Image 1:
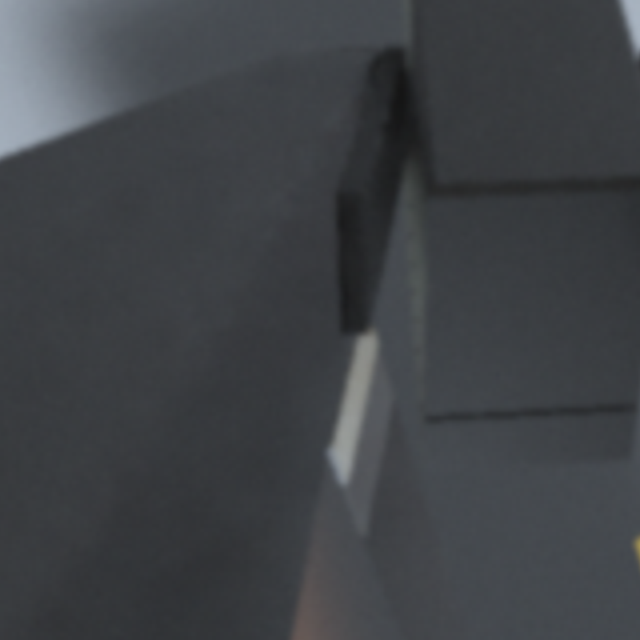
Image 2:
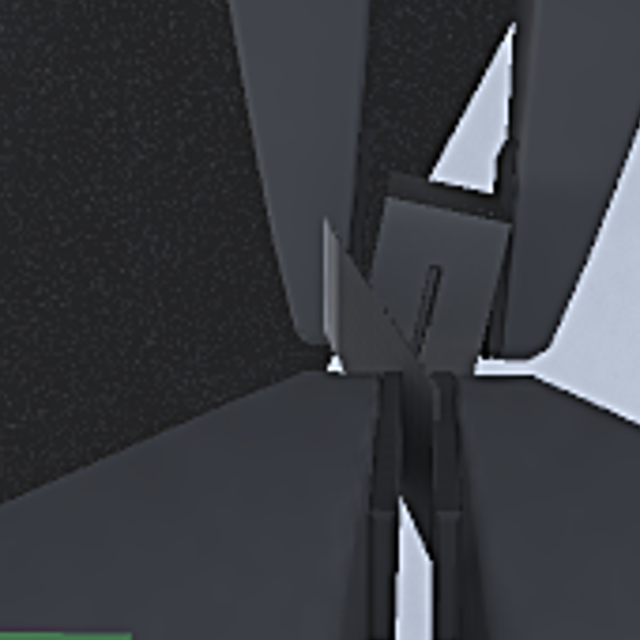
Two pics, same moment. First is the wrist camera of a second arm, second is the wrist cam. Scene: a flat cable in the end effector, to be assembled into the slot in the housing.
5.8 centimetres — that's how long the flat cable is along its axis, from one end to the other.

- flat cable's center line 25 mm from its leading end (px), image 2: x=359, y=338
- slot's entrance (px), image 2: x=423, y=324
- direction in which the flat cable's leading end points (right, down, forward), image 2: [-0.15, -0.33, 0.93]
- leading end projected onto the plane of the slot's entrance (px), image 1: x=346, y=362
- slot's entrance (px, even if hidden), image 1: x=507, y=317
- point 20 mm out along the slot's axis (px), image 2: x=423, y=373
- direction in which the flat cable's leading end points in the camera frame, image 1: [-0.15, -0.76, -0.63]

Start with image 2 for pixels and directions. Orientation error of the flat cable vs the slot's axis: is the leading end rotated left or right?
left

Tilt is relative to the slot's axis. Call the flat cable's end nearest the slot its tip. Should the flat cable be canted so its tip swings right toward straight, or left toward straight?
Right

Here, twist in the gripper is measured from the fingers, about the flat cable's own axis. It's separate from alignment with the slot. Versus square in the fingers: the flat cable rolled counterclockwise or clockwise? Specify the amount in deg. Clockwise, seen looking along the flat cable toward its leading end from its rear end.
0°
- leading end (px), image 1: x=347, y=374

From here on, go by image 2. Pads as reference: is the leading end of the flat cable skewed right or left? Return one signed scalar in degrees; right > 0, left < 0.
-11
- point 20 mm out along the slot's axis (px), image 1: x=496, y=488

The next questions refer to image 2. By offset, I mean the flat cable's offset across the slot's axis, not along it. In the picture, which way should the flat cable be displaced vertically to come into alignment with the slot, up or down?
Down

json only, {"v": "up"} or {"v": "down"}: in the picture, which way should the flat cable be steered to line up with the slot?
{"v": "down"}
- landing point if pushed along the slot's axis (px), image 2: x=326, y=272
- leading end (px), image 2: x=325, y=274

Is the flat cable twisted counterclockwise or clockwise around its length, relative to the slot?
counterclockwise

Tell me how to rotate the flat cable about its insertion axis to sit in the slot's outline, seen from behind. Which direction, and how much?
Clockwise, 12 degrees
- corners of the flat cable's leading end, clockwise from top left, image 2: x=322, y=219, x=326, y=219, x=327, y=328, x=324, y=328

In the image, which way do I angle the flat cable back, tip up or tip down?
Tip down

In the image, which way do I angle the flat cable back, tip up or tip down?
Tip down

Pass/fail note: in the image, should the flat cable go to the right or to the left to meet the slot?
To the right

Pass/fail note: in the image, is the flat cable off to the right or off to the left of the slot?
Off to the left
